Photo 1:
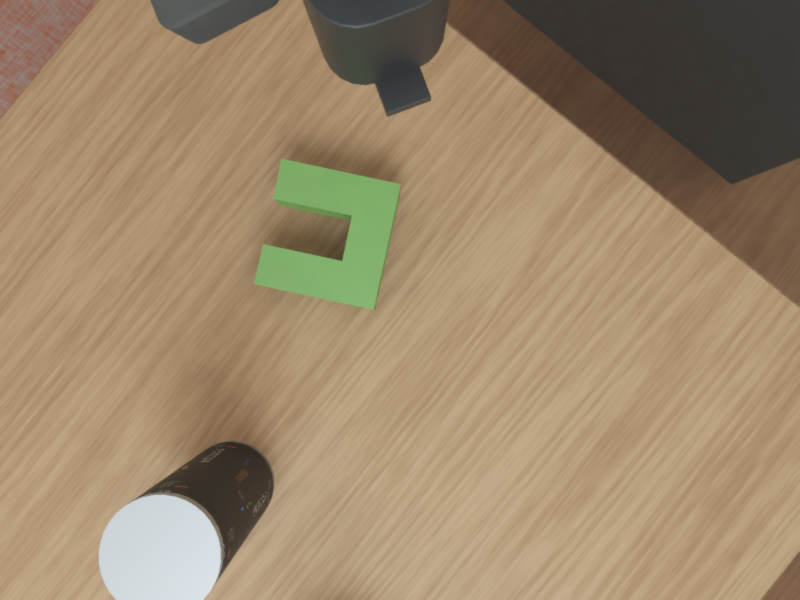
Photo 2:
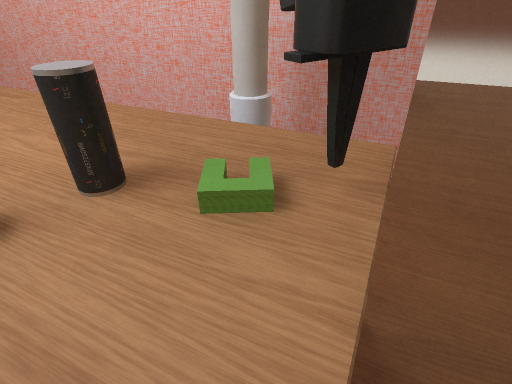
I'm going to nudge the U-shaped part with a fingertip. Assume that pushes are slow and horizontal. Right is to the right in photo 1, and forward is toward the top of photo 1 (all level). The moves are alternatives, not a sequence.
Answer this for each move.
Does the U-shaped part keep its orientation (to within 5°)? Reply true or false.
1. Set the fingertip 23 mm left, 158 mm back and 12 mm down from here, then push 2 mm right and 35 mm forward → true
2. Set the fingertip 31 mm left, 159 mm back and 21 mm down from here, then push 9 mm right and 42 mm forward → true
